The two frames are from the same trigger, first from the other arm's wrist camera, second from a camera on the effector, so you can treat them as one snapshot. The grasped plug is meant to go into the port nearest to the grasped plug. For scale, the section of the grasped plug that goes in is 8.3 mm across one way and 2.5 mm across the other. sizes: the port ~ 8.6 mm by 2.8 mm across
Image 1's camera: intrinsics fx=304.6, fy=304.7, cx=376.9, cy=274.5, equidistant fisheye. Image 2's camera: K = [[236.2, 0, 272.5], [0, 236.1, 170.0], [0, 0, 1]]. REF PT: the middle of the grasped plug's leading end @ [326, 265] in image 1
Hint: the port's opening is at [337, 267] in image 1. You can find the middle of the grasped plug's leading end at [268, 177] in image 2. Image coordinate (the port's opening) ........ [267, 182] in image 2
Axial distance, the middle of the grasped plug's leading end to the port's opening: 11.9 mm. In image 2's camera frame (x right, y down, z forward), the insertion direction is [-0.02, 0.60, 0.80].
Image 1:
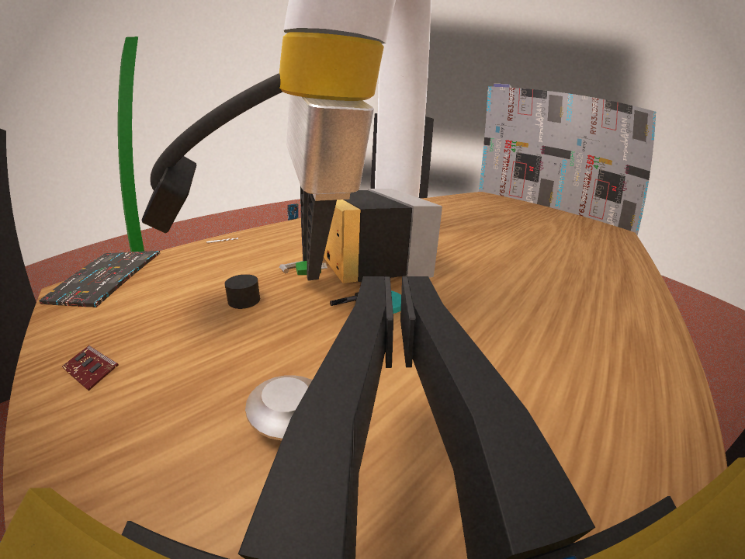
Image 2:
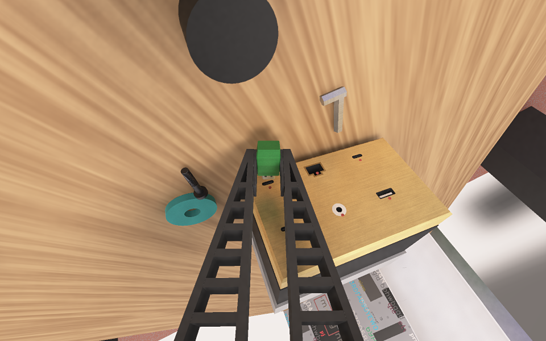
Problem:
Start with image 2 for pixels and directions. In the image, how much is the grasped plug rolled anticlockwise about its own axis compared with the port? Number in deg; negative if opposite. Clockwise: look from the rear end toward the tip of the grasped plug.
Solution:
-20

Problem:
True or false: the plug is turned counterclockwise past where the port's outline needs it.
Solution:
False

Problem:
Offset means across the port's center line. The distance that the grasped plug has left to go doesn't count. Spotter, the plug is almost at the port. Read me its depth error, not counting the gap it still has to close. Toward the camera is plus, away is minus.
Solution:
+4.2 mm

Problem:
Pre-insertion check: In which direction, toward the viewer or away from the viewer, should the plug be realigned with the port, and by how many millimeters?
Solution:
Away from the viewer, 4.2 mm
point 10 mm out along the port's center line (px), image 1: [328, 268]
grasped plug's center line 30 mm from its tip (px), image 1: [297, 268]
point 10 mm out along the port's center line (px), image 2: [267, 174]
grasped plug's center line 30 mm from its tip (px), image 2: [268, 145]
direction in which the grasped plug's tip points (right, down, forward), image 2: [-0.02, 0.60, 0.80]
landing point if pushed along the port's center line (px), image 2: [268, 187]
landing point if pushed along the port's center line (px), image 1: [337, 264]
